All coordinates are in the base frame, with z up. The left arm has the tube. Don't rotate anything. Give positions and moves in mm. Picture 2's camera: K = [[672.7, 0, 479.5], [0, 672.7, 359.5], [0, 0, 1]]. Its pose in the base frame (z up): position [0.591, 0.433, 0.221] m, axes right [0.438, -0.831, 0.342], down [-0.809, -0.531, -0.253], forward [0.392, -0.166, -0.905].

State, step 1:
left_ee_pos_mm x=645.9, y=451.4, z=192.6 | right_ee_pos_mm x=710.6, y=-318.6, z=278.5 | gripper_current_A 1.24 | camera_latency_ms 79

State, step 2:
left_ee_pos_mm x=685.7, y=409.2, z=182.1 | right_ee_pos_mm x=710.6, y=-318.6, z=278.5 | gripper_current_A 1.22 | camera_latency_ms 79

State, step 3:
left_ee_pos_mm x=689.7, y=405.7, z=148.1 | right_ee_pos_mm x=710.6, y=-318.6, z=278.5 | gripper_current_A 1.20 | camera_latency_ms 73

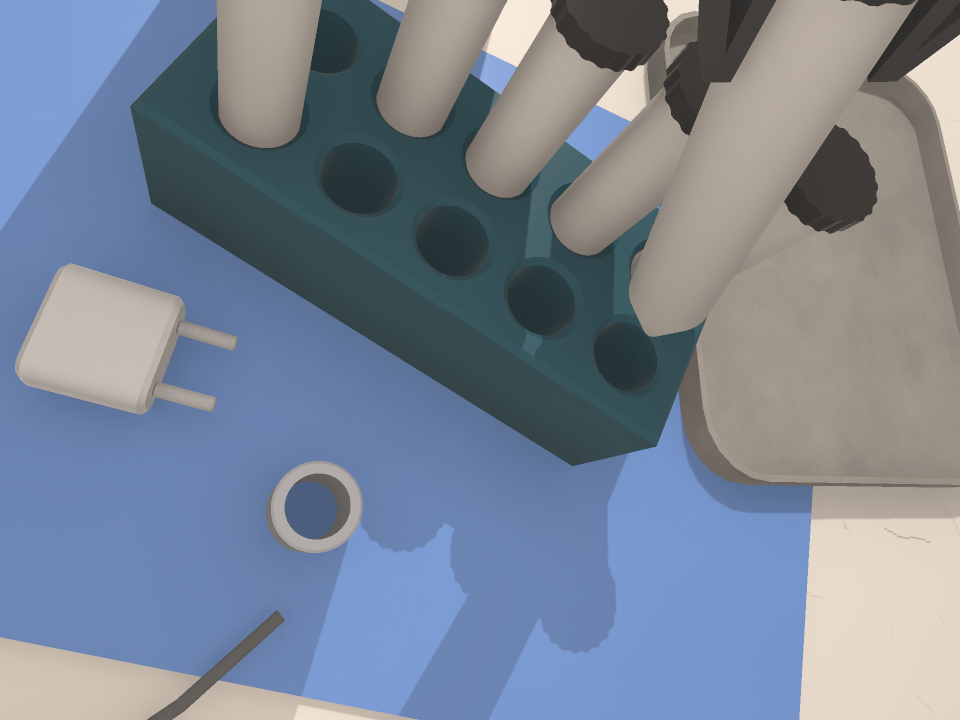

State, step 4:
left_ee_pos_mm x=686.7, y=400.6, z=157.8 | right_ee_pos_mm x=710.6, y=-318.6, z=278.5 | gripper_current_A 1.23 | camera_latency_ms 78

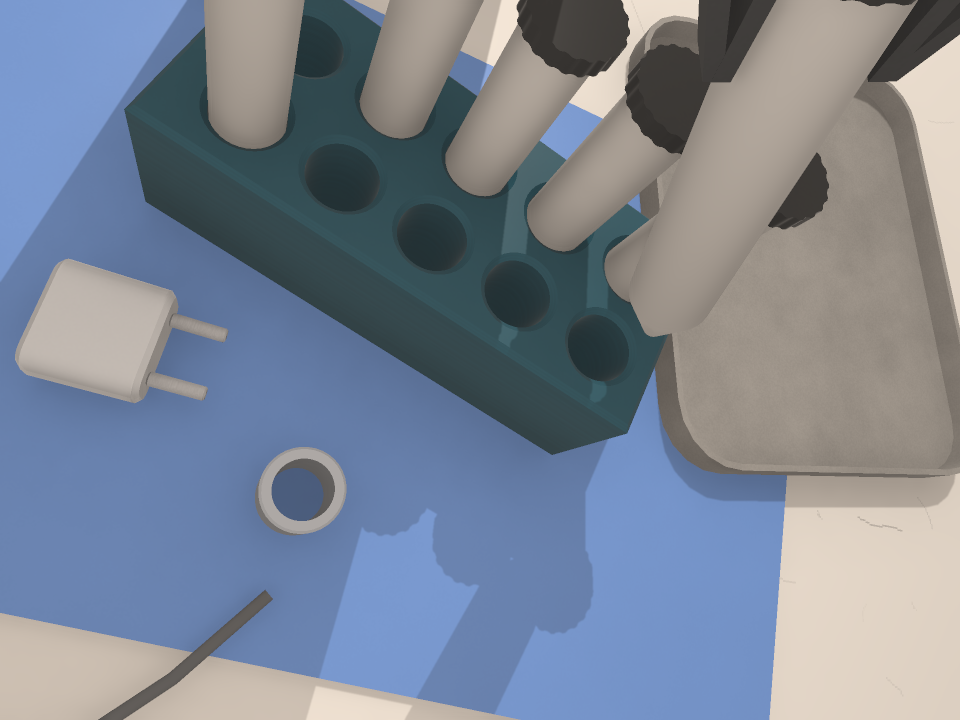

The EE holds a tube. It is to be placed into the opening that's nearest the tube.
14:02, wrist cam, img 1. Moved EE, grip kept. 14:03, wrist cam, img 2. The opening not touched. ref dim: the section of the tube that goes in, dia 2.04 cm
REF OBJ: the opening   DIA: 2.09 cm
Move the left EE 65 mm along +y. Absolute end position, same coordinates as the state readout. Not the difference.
x=686.7, y=465.6, z=157.8
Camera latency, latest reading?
78 ms
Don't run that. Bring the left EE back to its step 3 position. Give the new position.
x=689.7, y=405.7, z=148.1
